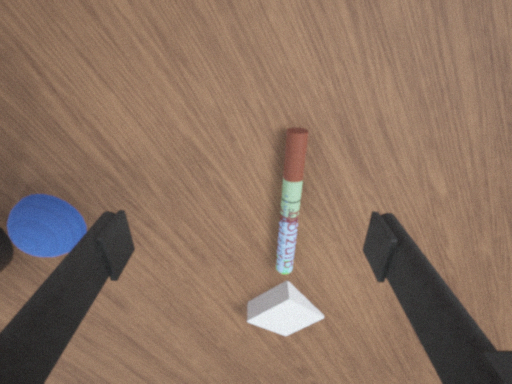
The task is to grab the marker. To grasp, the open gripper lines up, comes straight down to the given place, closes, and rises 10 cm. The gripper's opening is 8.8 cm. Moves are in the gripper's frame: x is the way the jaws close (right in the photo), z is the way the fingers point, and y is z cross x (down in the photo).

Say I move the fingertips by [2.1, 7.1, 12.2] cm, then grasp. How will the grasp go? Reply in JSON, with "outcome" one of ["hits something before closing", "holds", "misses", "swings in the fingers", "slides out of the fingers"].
{"outcome": "holds"}

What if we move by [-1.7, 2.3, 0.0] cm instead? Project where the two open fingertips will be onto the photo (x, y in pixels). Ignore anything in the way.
[100, 273] and [313, 274]

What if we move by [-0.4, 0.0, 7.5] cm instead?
[173, 154] and [318, 155]
